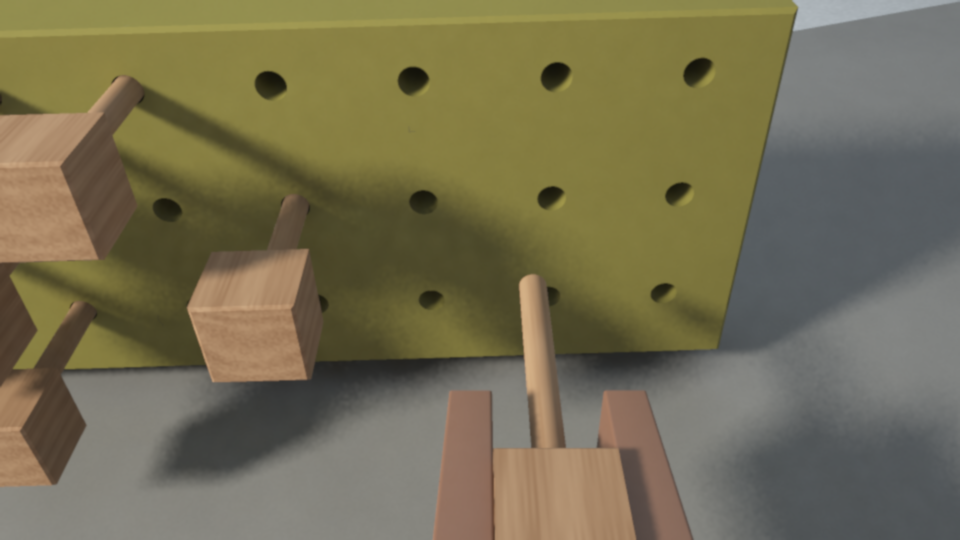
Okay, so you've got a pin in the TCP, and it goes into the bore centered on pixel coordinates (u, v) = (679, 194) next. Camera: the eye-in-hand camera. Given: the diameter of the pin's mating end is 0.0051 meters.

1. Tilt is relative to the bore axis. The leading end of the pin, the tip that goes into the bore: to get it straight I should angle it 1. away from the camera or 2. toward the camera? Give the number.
2
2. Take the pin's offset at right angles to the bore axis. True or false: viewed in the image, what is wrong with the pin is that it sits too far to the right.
False
